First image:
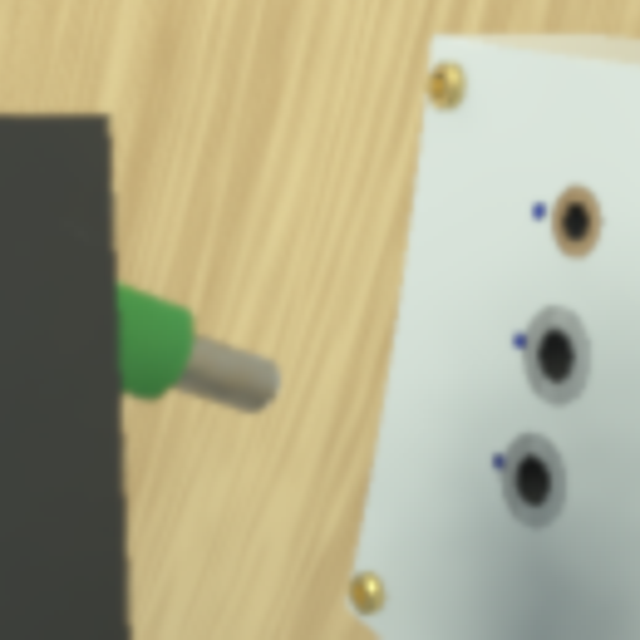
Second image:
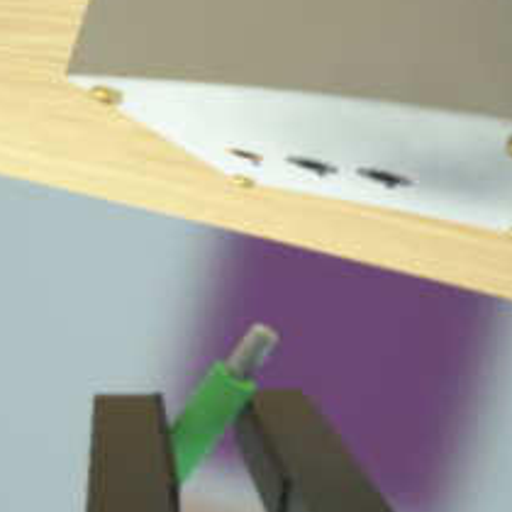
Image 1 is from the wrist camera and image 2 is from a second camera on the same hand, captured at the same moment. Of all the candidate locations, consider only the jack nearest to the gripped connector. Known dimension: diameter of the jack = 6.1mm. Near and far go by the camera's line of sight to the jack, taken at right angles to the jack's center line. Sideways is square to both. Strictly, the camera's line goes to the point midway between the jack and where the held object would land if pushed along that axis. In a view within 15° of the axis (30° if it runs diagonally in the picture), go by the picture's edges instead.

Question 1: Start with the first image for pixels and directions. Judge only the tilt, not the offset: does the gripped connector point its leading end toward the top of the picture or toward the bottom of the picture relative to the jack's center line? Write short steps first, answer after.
Leading end at (267, 388)
10 mm back along its center line: (173, 357)
If it were straight, that would be at (162, 395)
The difference has a component of 37.6 px toward the top of the picture
At about 10.87 px/mm, that's 37.6 / 10.87 = 3.5 mm
Its back end leans asin(3.5 / 10) = 20° that way, so its leading end points toward the bottom of the picture
Answer: down
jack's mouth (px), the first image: (556, 355)
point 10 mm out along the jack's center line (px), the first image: (476, 369)
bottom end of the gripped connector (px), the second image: (267, 330)
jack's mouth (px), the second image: (311, 165)
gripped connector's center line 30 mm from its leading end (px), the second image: (183, 447)
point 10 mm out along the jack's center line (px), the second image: (299, 215)
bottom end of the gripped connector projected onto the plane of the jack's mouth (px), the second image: (309, 165)
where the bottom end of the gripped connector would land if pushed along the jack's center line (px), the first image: (555, 350)
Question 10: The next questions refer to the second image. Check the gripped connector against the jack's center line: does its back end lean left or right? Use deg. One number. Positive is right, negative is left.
-19
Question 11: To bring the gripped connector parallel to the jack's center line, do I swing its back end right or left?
right
